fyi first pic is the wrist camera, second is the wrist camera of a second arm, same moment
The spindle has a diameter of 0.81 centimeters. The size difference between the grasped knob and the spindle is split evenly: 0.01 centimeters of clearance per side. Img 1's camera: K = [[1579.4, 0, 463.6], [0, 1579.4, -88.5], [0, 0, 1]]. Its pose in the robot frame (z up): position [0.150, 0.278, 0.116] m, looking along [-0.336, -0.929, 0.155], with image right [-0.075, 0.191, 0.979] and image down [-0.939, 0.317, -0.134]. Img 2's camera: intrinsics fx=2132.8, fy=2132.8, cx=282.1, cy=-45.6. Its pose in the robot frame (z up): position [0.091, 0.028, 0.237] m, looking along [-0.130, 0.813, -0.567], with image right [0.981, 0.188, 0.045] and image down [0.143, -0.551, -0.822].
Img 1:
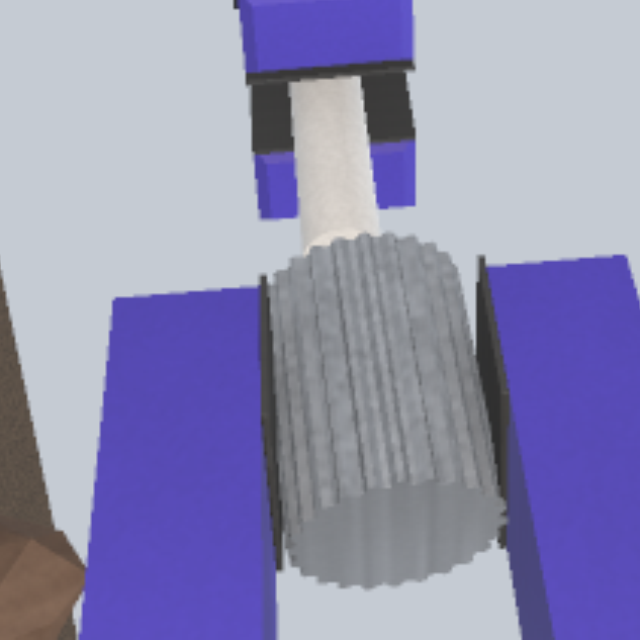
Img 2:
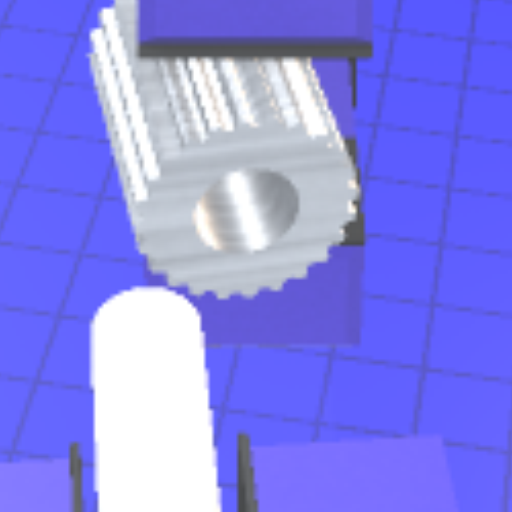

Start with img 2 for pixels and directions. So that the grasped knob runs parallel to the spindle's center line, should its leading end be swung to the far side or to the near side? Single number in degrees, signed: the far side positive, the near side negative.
-3

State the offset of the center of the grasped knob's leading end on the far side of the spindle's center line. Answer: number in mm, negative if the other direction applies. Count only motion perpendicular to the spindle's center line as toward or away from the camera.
0

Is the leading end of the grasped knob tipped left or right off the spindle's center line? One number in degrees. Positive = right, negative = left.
7

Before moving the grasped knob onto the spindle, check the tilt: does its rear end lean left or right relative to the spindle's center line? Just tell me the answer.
left
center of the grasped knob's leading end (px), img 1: [362, 291]
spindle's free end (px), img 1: [343, 257]
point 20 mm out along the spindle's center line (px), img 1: [360, 423]
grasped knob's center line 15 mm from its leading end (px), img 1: [384, 440]
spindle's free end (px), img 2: [146, 330]
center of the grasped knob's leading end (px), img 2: [247, 211]
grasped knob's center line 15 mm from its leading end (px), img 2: [210, 99]
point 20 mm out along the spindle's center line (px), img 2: [134, 168]
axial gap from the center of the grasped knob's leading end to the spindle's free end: 12 mm
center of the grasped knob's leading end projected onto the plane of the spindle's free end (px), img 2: [261, 312]
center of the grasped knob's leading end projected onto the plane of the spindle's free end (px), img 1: [351, 196]

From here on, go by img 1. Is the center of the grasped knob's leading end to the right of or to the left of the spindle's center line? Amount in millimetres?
right, 1 mm
